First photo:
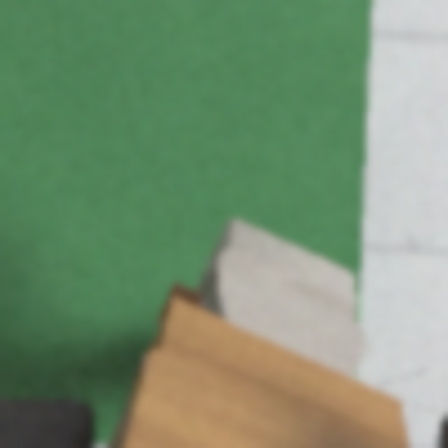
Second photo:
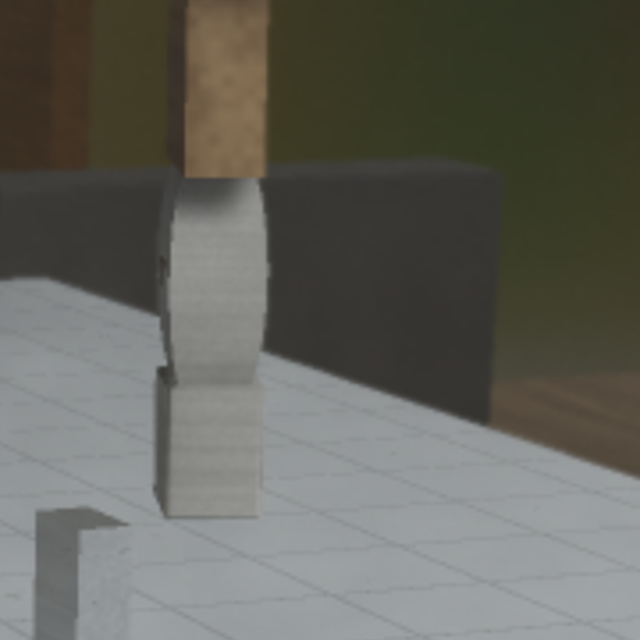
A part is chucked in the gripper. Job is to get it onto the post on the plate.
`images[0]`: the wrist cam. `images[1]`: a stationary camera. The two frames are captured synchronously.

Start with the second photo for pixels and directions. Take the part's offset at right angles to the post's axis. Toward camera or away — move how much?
5.3 mm toward the camera.

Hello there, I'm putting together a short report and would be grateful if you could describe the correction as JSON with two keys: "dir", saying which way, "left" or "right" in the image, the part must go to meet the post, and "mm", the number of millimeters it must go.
{"dir": "left", "mm": 14.3}
